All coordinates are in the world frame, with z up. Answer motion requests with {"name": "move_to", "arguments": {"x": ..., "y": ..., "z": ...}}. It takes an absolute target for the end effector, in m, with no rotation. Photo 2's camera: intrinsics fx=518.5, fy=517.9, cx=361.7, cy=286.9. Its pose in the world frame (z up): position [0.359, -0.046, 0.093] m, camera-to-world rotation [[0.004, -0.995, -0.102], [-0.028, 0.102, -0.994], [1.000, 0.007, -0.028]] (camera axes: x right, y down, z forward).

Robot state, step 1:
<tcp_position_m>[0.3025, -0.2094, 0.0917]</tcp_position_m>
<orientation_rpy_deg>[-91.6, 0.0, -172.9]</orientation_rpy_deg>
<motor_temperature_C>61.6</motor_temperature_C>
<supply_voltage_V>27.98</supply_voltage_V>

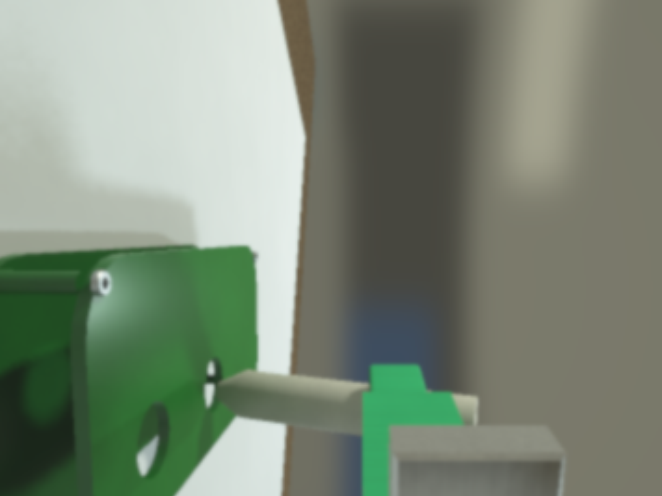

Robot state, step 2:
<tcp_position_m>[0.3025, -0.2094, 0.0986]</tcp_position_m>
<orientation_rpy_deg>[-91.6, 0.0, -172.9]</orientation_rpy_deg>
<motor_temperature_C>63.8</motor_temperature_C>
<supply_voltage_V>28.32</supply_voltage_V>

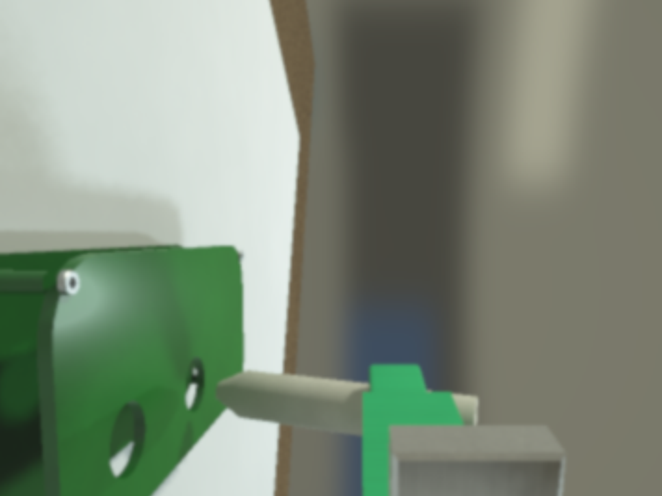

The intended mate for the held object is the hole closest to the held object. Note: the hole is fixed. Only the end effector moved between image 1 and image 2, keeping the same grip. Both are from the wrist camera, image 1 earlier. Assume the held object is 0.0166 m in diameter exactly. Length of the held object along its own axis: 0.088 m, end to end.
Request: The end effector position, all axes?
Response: [0.3025, -0.2094, 0.0986]
